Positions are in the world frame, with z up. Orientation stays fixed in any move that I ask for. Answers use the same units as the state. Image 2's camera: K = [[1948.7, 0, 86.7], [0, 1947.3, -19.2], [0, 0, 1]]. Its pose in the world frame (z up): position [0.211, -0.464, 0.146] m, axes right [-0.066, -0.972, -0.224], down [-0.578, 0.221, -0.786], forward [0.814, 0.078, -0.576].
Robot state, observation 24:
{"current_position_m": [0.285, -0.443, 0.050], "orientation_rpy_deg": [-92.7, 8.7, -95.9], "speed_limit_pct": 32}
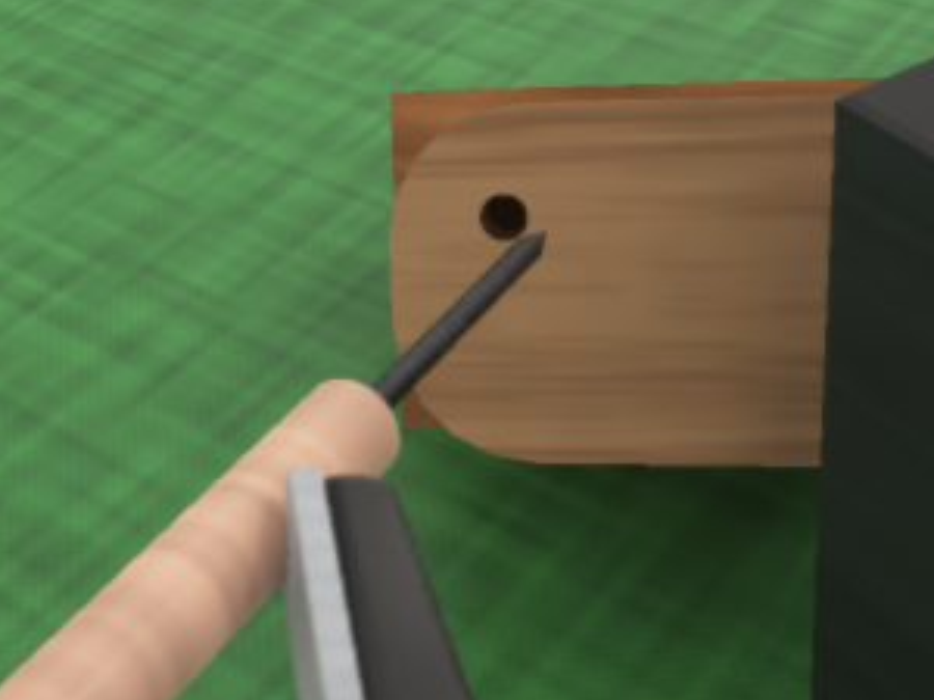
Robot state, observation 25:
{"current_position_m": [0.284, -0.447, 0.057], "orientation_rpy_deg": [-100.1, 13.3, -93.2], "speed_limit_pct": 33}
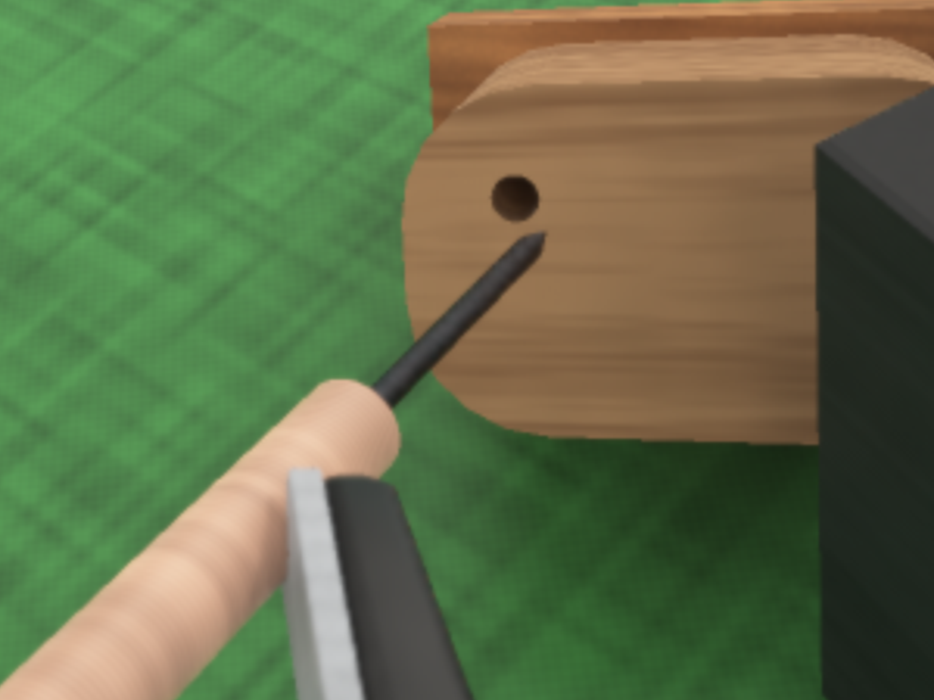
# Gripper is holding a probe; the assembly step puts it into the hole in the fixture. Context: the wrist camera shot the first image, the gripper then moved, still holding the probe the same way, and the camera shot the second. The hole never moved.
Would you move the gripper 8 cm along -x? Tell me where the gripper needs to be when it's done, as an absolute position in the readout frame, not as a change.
[0.204, -0.447, 0.057]

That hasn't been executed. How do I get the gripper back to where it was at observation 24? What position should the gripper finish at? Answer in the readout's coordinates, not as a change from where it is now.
[0.285, -0.443, 0.050]

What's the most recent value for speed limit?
33%
